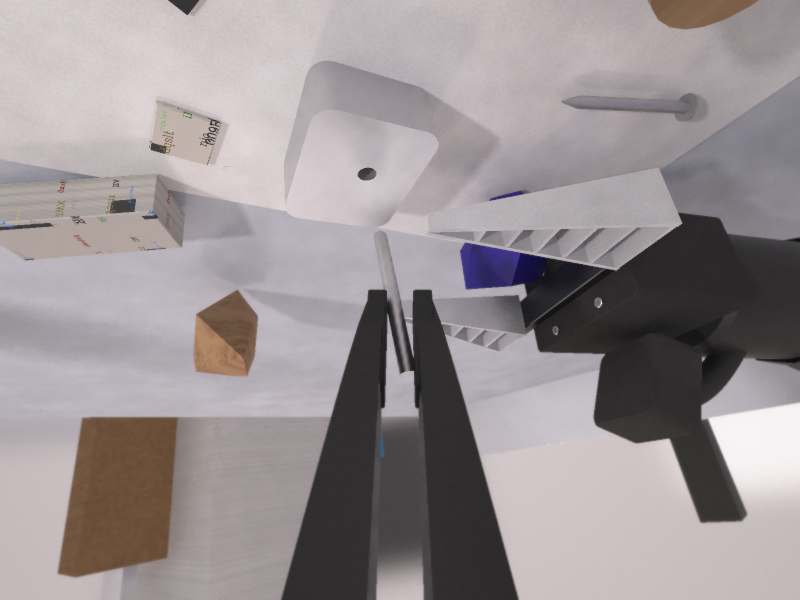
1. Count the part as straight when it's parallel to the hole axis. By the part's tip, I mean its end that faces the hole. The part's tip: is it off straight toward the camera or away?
Away, by 6.8°.

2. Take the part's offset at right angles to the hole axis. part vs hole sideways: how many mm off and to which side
1.8 mm, right

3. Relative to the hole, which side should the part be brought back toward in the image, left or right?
Left

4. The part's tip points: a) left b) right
a

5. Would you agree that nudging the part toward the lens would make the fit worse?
No

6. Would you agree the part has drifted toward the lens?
No
